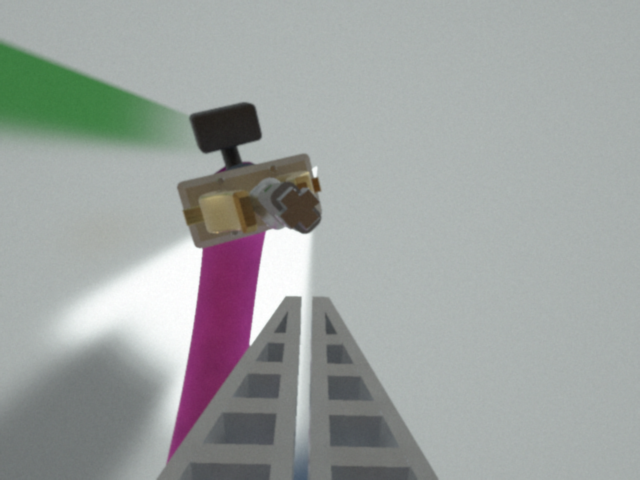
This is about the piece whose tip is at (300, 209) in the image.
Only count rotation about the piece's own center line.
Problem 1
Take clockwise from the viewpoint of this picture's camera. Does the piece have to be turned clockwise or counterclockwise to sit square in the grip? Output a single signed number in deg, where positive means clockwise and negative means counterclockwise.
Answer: 29
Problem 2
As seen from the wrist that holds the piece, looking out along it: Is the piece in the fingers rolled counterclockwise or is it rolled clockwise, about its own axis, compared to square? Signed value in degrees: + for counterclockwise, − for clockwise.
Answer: -29
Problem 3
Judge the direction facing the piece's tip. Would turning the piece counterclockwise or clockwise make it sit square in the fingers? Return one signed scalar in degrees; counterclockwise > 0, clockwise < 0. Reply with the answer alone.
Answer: -29
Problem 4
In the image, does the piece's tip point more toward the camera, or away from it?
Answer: toward
